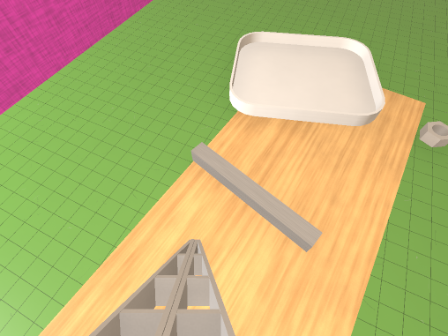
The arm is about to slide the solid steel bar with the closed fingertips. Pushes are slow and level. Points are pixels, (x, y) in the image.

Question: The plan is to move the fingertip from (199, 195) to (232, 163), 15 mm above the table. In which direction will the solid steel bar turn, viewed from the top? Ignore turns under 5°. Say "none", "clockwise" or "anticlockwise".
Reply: clockwise
